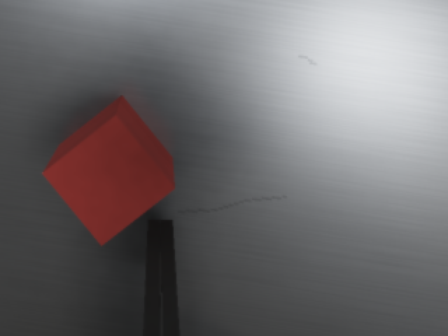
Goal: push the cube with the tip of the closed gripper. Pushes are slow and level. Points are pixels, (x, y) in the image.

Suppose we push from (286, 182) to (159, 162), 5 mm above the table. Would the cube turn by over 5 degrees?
No.
